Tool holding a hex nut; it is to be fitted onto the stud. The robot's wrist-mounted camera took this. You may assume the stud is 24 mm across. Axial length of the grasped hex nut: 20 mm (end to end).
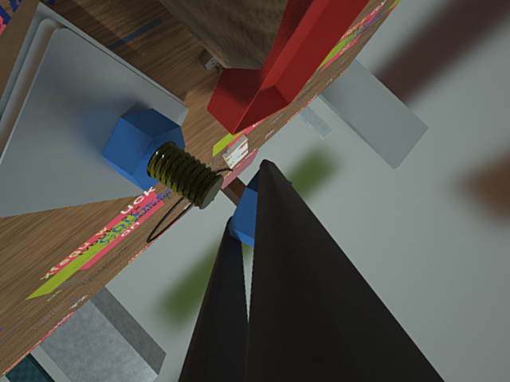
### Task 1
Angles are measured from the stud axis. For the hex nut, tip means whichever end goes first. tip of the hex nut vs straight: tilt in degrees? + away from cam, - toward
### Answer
+4.3°

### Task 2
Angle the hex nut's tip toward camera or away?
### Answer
toward

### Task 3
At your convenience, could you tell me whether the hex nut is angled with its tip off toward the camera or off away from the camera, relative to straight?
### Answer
Away

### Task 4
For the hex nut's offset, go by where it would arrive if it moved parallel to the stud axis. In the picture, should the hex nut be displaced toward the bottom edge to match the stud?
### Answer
Yes

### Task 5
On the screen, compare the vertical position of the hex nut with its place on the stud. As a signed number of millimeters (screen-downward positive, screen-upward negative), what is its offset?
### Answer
-5.6 mm

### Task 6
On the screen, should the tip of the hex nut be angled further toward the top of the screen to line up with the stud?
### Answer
Yes

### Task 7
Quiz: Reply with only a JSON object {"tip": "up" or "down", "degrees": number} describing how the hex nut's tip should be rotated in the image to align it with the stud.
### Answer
{"tip": "up", "degrees": 7.6}

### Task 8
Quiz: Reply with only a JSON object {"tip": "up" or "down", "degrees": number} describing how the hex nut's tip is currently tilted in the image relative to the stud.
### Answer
{"tip": "down", "degrees": 7.6}
